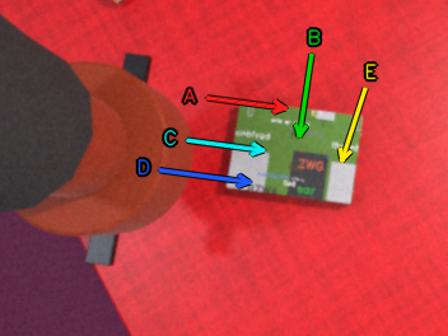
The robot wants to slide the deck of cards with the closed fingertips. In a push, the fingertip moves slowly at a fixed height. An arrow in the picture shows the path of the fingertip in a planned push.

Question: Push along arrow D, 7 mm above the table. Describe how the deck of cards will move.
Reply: It slides, and turns counterclockwise by about 10° (seen from above).
